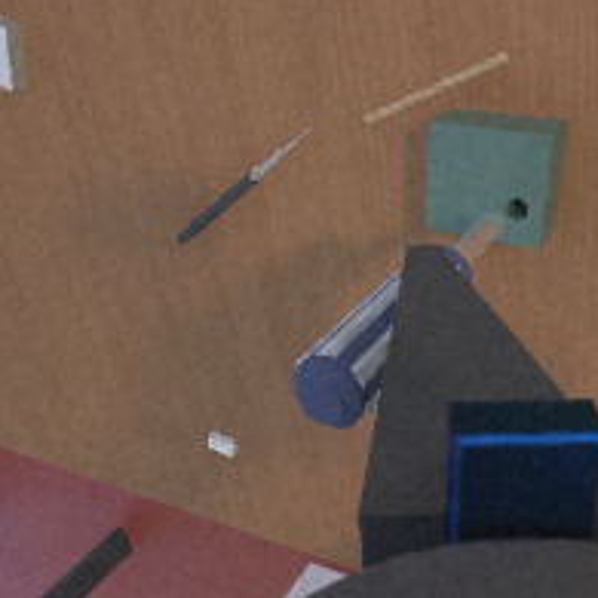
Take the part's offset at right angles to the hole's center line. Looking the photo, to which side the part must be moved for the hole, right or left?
Right

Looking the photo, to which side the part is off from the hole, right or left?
Left

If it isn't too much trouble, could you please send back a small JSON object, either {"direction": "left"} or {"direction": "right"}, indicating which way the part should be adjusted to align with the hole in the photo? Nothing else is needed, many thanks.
{"direction": "right"}
